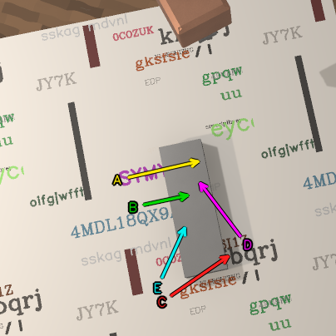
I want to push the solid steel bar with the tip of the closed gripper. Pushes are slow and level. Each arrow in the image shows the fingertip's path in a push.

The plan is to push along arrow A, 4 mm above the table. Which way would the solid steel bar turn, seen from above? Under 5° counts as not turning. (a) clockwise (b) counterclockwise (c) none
a
